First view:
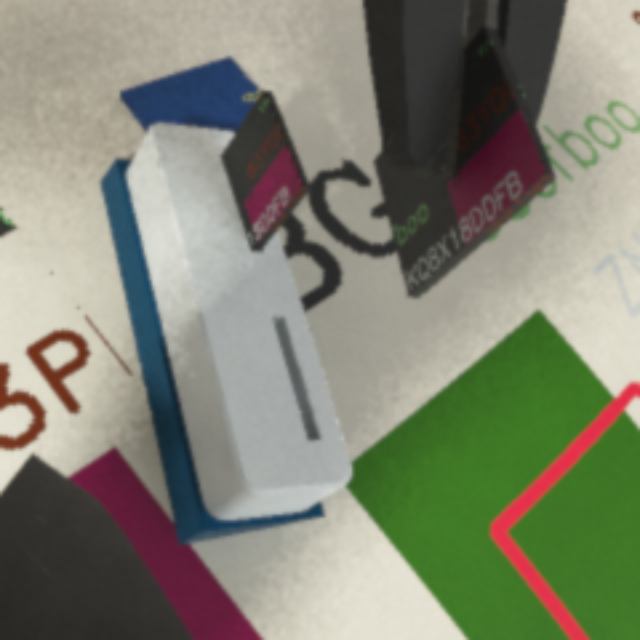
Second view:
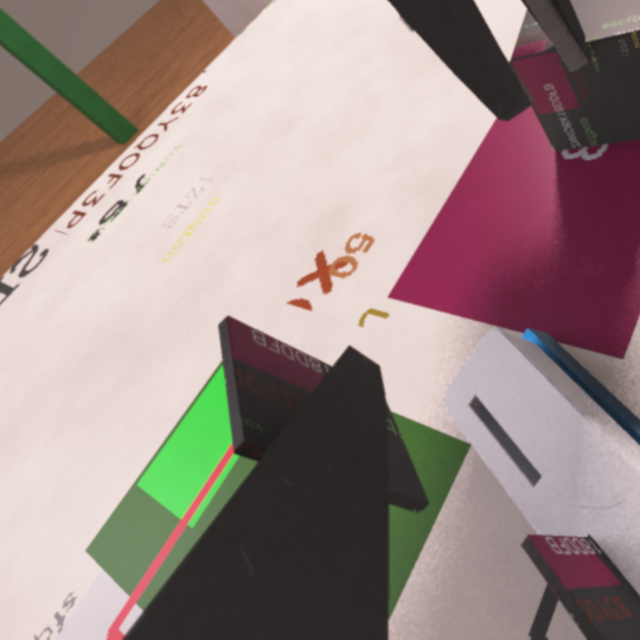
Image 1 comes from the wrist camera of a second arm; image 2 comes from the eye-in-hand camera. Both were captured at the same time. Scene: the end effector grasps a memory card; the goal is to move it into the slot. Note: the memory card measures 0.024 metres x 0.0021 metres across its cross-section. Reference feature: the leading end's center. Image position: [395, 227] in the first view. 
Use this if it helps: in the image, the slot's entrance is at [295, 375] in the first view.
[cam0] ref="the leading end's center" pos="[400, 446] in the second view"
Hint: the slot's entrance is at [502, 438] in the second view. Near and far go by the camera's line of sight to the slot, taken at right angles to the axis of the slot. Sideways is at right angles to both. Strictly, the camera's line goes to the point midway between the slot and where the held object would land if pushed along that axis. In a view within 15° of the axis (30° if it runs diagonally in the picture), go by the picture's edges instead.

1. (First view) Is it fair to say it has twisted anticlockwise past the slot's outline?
No
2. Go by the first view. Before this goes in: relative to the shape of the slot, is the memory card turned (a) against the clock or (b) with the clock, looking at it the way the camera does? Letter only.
b
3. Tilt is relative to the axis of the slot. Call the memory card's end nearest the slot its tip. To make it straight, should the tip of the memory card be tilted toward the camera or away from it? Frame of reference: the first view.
The tip should be tilted 8° toward the camera.
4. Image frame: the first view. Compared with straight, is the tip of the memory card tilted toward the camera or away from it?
The tip is tilted 8° away from the camera.
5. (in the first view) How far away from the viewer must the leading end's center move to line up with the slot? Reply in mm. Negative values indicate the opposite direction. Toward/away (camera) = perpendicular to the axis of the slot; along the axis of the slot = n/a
-5
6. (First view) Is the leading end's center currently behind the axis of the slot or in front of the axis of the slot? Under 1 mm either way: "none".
Behind
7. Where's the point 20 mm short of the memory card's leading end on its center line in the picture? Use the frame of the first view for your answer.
[468, 150]
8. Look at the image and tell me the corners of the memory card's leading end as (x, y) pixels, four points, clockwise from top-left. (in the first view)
[372, 161], [383, 163], [418, 299], [406, 298]
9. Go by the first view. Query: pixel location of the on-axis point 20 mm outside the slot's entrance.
[357, 317]
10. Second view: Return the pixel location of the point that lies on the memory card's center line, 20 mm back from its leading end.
[303, 406]
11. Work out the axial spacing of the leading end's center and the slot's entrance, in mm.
34
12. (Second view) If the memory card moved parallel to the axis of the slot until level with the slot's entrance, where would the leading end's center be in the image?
[521, 468]
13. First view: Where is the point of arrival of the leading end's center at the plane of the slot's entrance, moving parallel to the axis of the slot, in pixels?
[288, 336]
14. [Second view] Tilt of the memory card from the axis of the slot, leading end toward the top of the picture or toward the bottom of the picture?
Down
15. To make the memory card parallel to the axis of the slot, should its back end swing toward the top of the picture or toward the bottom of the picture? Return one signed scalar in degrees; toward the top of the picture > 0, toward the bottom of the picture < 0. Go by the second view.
-8
